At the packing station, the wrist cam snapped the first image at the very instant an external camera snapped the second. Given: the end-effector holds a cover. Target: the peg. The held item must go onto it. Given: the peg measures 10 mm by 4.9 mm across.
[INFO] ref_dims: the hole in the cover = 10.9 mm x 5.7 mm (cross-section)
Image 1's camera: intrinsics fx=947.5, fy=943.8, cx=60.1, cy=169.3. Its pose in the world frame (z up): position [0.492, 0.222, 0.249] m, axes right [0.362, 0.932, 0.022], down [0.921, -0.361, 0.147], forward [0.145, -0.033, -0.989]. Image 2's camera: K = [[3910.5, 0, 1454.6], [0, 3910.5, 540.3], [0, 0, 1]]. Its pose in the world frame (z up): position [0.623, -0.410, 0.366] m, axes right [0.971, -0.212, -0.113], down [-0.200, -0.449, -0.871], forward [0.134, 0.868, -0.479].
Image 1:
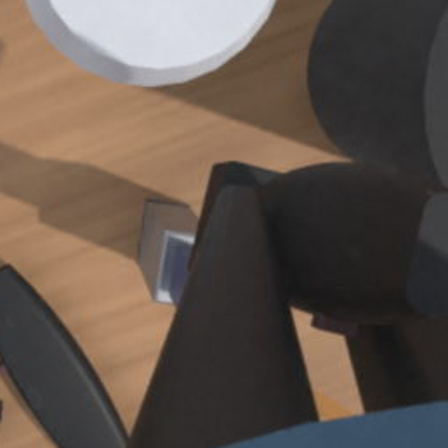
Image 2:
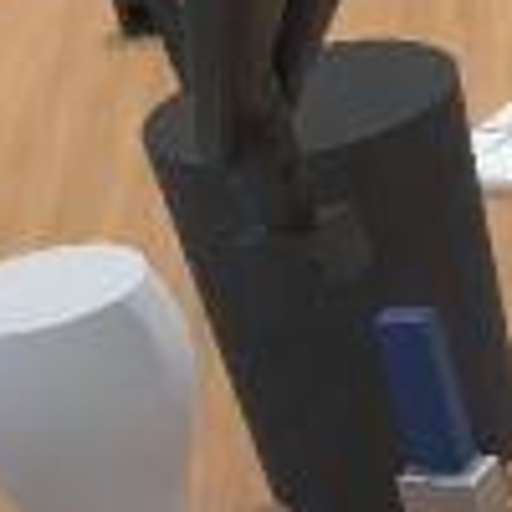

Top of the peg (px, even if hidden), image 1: (211, 316)
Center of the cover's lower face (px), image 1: (238, 227)
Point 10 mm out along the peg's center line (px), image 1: (223, 335)
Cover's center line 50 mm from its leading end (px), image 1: (353, 242)
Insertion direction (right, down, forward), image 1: [-0.02, -0.15, 0.99]
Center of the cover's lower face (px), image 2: (316, 279)
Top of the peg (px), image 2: (405, 311)
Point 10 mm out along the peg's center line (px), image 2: (390, 258)
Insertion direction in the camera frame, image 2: [0.11, 0.87, 0.48]
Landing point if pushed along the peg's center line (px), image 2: (324, 307)
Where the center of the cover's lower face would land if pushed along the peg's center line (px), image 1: (231, 220)

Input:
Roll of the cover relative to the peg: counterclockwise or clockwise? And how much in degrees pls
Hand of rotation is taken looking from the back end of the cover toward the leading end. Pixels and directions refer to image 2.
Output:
Clockwise, 6 deg

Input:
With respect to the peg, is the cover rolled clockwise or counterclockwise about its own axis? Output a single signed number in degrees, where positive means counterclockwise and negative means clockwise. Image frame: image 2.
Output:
-6

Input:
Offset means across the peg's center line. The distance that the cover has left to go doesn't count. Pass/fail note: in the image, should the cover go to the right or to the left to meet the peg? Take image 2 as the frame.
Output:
To the right

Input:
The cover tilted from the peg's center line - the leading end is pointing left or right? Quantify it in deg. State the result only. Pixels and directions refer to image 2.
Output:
Right, 8 deg

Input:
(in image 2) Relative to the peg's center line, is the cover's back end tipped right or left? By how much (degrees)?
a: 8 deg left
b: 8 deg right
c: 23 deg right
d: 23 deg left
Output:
a

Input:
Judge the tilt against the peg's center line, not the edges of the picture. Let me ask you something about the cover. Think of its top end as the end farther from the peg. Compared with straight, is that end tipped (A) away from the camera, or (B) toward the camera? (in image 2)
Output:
A

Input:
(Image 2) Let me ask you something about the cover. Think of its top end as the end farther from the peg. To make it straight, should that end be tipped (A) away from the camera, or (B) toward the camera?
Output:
B

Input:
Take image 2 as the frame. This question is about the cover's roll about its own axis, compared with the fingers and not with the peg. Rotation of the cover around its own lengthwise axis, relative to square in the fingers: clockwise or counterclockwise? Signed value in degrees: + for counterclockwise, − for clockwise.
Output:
-6

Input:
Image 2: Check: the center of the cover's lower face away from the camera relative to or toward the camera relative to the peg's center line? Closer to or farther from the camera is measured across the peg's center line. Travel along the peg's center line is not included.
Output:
Away

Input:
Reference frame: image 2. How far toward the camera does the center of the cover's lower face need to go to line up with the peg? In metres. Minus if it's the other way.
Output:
+0.010

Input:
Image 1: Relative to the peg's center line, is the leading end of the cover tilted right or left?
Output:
Left
